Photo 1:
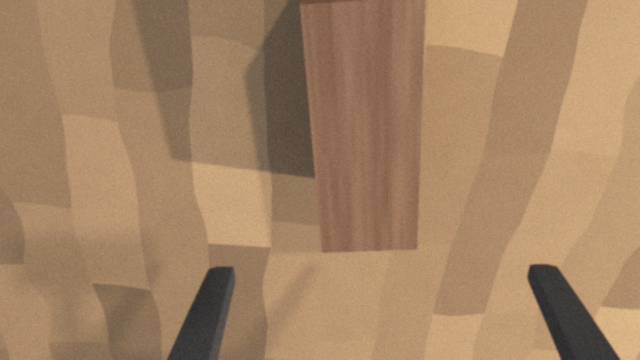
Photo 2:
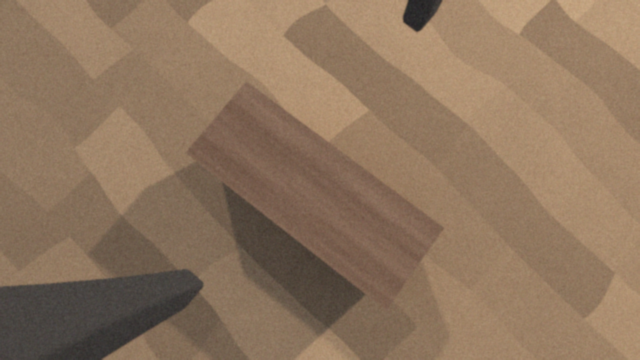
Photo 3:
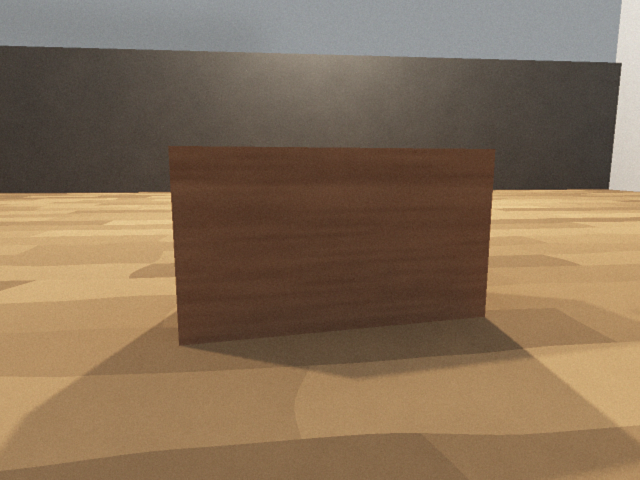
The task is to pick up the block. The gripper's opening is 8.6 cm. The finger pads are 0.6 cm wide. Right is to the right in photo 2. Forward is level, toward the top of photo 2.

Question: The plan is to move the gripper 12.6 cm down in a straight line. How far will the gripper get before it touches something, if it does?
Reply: All the way
